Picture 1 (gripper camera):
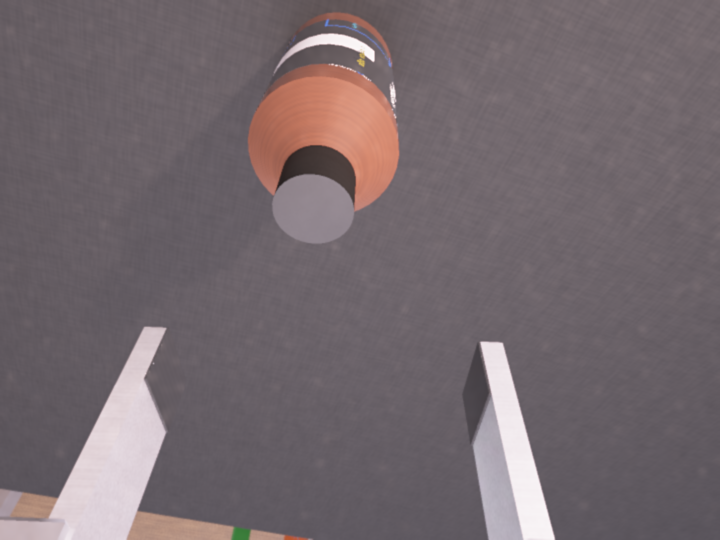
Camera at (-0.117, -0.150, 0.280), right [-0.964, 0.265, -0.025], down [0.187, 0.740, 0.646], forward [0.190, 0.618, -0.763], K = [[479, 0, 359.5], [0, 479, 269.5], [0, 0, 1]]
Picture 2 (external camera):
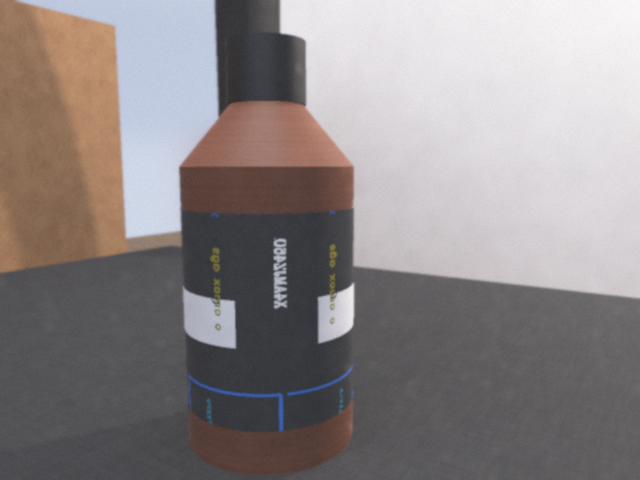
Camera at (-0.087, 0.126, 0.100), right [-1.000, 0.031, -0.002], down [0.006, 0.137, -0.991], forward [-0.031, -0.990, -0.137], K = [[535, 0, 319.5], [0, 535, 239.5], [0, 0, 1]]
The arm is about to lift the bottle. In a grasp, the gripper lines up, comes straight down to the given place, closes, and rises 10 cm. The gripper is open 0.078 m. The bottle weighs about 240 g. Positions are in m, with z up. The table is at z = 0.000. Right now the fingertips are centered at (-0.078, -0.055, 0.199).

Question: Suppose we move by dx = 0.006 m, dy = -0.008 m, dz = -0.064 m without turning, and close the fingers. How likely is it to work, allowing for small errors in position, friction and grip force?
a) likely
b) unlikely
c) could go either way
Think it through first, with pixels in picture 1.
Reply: Open fingertips: (209, 206) and (424, 216)
Their height above the table: 0.134 m
Way in: clear.
The fingers overlap it by 0.008 m from their tips.
Width at the pads: 0.027 m
Once gripped, the pads press on it head-on.
Weight: about 240 g
Center of mass: (330, 113), 0.005 m horizontally from the middle of where it's gripped
The pads can hold that.
Answer: a

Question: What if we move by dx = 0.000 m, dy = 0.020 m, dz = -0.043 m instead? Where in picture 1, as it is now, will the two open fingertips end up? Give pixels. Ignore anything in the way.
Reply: (242, 297) and (458, 307)

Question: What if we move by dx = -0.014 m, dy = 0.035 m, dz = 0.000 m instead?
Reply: (274, 420) and (528, 431)

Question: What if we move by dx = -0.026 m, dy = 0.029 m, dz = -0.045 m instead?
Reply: (318, 299) and (531, 308)

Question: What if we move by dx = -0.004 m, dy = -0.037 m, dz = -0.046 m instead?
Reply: (177, 150) and (445, 163)
